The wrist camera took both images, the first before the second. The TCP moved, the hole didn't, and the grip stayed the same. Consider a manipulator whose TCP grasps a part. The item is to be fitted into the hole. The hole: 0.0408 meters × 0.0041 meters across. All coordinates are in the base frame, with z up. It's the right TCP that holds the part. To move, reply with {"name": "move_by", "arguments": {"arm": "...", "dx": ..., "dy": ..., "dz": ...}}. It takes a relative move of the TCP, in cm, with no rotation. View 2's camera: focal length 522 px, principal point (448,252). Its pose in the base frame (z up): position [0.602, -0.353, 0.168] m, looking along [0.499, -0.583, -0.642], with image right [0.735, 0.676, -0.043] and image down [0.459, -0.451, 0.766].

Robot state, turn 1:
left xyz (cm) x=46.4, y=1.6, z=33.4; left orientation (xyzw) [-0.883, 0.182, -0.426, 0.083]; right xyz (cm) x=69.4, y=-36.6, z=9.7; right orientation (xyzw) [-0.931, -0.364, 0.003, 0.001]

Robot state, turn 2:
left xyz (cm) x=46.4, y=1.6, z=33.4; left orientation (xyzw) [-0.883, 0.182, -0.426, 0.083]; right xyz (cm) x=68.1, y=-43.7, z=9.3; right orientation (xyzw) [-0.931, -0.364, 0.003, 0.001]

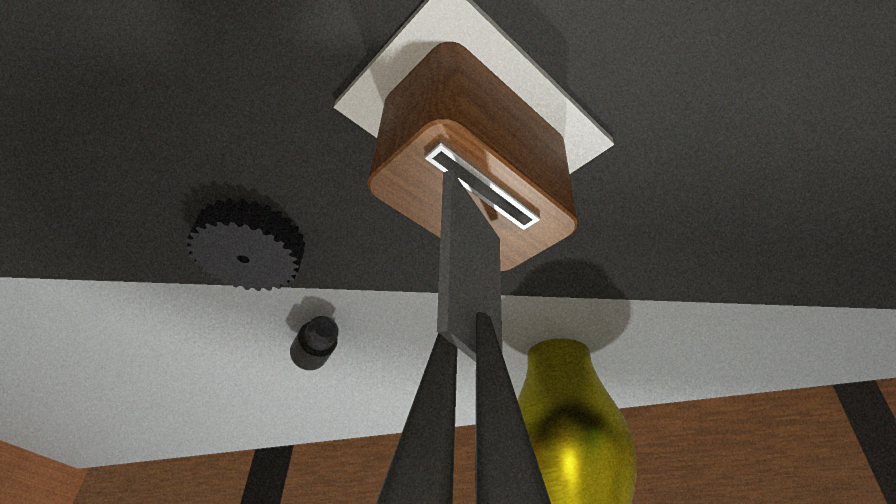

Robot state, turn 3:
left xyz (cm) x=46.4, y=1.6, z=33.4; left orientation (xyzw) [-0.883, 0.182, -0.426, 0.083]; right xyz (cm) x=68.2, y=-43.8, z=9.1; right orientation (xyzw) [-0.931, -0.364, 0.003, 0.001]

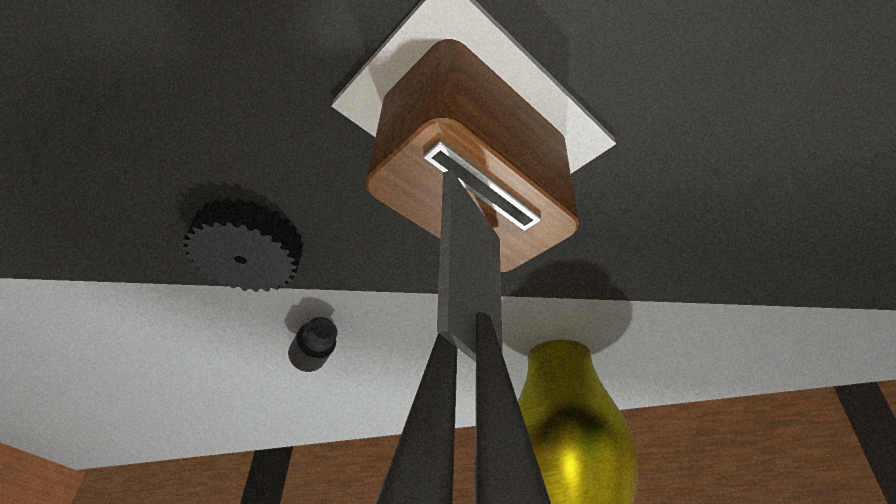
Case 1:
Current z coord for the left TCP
33.4

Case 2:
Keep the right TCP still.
{"name": "move_by", "arguments": {"arm": "right", "dx": 0.0, "dy": 0.0, "dz": 0.0}}

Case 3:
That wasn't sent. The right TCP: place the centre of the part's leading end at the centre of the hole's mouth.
{"name": "move_by", "arguments": {"arm": "right", "dx": 0.0, "dy": 0.5, "dz": -0.4}}
